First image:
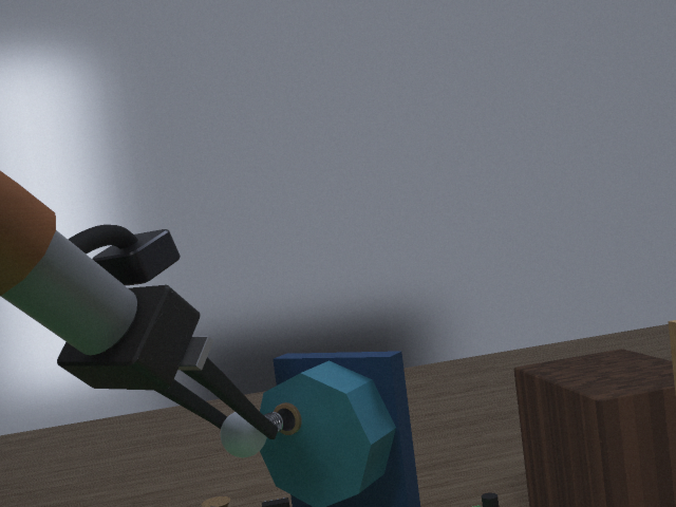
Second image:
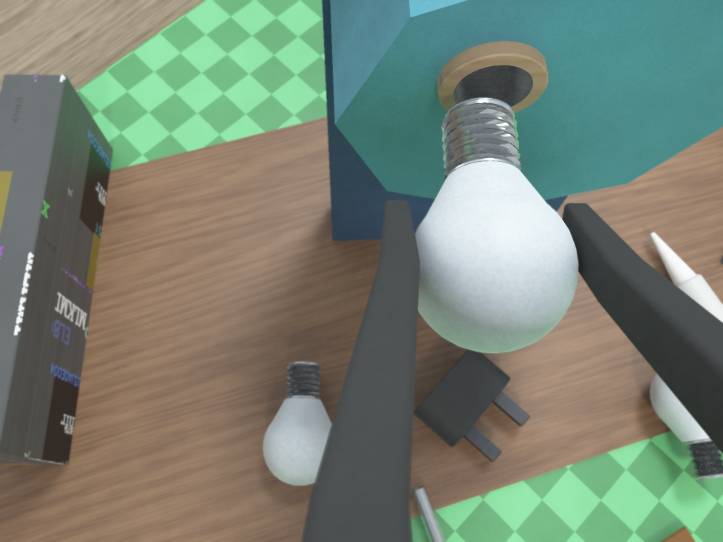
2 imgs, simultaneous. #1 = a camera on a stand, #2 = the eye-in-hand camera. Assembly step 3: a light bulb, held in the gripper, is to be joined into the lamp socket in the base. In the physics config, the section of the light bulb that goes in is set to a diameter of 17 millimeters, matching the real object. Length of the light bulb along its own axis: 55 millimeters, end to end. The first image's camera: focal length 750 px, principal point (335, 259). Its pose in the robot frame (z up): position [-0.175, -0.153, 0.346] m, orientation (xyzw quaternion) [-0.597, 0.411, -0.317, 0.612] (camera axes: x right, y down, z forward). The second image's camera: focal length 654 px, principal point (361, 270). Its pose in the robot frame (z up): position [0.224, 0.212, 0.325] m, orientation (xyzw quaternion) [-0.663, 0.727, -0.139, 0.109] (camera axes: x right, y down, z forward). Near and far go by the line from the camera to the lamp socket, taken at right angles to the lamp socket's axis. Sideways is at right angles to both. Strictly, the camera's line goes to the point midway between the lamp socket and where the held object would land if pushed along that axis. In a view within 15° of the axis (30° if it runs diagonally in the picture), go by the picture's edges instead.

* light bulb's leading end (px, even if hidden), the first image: (275, 422)
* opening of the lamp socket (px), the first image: (285, 419)
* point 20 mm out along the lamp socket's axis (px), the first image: (270, 427)
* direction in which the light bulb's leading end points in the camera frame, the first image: [0.56, -0.04, 0.83]
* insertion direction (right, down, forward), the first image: [0.51, -0.11, 0.86]
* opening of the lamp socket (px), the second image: (492, 90)
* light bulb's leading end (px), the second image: (478, 119)
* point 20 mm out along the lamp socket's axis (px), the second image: (503, 165)
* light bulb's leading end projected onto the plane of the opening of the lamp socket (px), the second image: (474, 90)
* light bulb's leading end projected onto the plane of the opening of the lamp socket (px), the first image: (281, 419)

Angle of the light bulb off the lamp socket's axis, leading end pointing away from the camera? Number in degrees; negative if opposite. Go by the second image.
5

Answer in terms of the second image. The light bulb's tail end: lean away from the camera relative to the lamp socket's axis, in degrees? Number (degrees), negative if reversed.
-5

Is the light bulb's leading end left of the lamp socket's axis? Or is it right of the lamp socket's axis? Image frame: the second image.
left

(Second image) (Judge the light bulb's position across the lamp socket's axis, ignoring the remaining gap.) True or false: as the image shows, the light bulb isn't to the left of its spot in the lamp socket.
False

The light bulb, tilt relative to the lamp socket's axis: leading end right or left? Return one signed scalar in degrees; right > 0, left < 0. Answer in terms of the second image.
2

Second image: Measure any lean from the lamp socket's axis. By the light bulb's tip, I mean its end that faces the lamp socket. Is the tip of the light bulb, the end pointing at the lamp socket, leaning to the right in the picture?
Yes

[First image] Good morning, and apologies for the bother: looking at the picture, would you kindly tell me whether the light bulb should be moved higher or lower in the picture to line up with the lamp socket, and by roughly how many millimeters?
Lower, by 2 mm

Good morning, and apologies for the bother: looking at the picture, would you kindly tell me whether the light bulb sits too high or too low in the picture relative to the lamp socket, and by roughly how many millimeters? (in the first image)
Too high, by 2 mm

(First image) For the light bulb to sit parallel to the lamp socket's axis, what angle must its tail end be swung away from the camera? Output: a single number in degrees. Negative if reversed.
-1
